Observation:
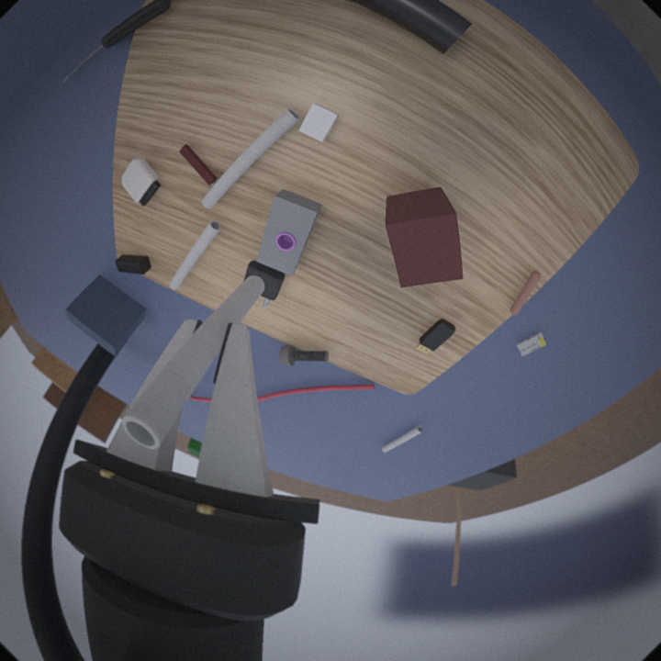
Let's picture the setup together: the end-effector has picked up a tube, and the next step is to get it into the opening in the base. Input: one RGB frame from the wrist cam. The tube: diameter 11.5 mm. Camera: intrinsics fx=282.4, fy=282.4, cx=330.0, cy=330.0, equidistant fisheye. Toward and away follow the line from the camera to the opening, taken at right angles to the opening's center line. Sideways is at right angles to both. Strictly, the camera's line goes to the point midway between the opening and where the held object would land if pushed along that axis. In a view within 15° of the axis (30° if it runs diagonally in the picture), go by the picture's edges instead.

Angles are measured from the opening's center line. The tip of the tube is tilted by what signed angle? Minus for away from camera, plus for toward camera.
-18°
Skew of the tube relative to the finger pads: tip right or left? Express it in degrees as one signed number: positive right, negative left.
0
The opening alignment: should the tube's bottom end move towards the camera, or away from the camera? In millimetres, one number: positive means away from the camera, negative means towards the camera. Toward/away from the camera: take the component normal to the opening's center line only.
13.1
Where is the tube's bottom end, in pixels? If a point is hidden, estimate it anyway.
[254, 285]
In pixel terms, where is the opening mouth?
[285, 242]
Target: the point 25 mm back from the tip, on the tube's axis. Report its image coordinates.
[238, 303]
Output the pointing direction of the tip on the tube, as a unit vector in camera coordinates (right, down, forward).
[0.05, -0.47, 0.88]
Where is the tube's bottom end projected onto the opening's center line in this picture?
[246, 300]
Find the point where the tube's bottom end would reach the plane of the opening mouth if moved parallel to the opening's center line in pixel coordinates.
[292, 229]
